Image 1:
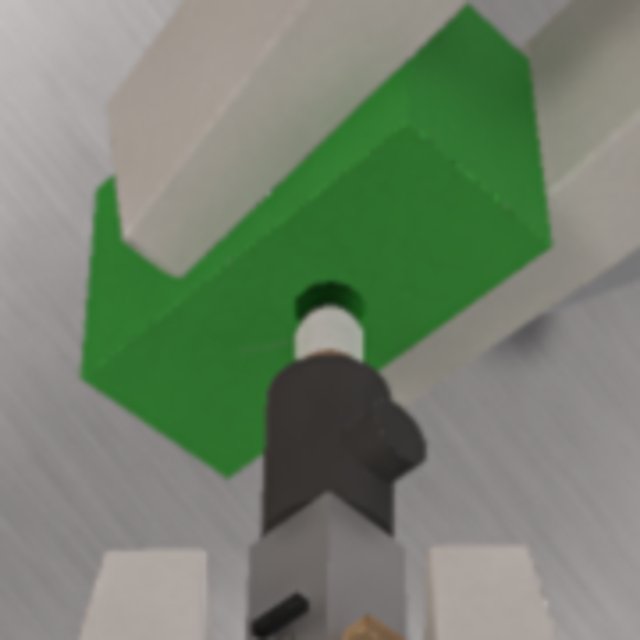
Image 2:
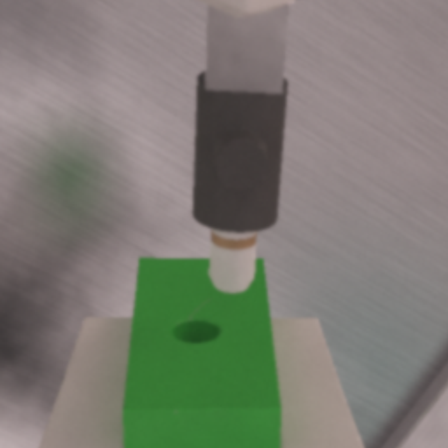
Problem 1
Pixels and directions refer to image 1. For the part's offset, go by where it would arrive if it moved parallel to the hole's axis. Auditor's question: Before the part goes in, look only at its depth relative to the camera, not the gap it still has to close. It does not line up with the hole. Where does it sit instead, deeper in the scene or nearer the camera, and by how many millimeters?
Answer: Nearer the camera, 4.4 mm
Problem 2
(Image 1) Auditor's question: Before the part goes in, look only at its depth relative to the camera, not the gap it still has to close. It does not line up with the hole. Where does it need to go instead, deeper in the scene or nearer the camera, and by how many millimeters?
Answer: Deeper in the scene, 4.4 mm
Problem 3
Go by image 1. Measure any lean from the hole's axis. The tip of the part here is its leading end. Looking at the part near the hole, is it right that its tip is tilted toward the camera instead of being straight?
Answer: No
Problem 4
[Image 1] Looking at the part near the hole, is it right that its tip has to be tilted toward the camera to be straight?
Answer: Yes
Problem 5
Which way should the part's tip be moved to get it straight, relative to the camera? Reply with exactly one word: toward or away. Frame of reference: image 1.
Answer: toward
